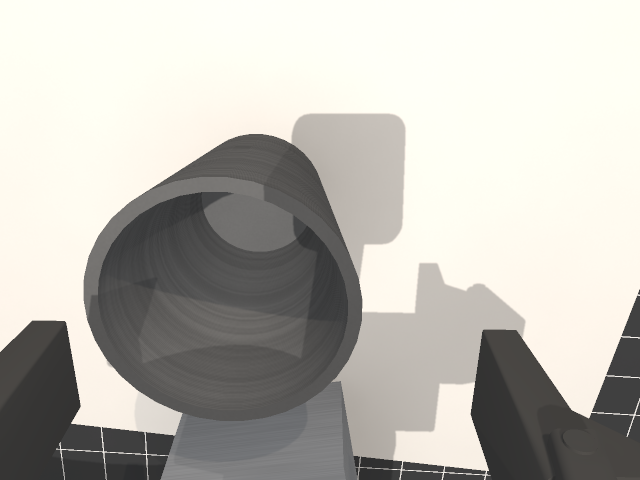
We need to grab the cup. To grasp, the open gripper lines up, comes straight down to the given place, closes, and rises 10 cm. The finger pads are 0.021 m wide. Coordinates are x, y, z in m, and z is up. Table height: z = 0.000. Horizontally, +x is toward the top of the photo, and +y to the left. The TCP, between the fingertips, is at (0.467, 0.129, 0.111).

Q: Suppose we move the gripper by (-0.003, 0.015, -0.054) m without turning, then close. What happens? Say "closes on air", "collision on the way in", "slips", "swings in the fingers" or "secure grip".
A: secure grip

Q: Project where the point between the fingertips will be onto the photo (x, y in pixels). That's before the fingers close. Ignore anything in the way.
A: (236, 265)

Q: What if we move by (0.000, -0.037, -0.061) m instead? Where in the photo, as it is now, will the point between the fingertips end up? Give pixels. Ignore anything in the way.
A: (420, 246)

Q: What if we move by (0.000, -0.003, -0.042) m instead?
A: (297, 274)

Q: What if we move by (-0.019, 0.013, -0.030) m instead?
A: (234, 360)

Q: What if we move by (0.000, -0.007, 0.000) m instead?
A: (308, 370)

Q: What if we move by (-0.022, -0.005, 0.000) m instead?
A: (300, 454)

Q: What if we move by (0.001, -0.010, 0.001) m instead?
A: (322, 371)

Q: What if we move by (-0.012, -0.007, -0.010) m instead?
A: (311, 388)

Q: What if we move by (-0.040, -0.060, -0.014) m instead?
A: (527, 473)
